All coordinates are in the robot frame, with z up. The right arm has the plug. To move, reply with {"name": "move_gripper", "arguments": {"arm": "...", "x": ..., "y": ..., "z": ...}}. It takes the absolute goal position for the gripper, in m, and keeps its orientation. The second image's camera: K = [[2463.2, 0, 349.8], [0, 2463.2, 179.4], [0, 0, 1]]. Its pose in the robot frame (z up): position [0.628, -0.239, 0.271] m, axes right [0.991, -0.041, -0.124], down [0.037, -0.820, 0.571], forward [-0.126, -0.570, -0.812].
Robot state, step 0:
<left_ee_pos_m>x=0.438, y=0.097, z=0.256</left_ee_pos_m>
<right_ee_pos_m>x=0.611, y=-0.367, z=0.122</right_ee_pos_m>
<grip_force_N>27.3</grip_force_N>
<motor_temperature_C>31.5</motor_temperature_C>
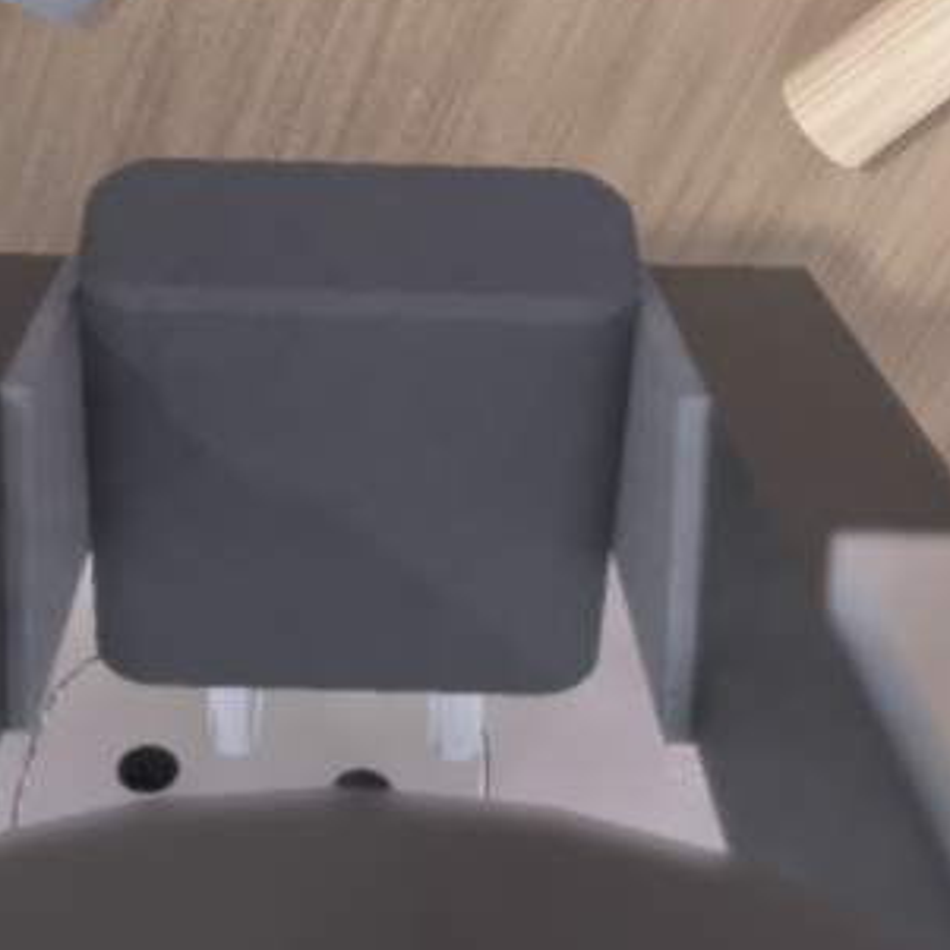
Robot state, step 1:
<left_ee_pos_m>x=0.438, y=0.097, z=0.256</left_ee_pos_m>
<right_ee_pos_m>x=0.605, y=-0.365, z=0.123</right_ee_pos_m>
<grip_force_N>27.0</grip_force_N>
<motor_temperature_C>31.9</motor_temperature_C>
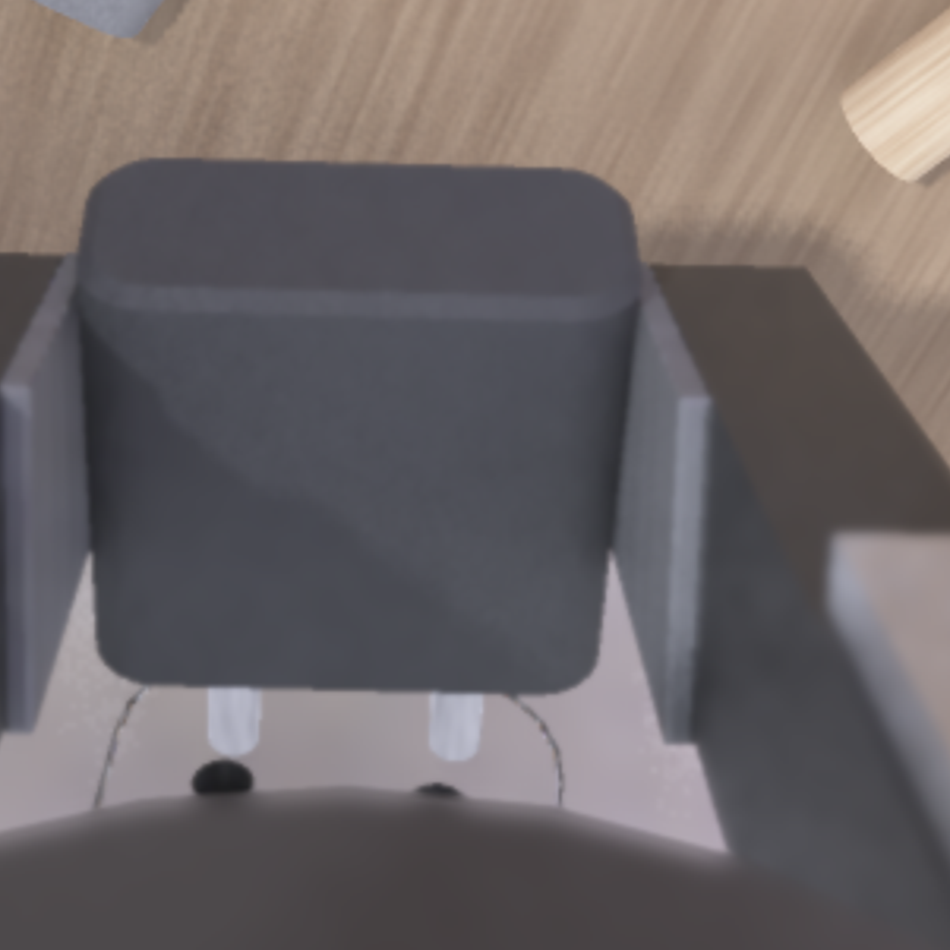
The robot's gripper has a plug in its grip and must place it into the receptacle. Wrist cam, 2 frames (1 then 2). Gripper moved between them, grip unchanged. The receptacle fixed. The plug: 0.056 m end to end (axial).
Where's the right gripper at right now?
x=0.605, y=-0.365, z=0.123
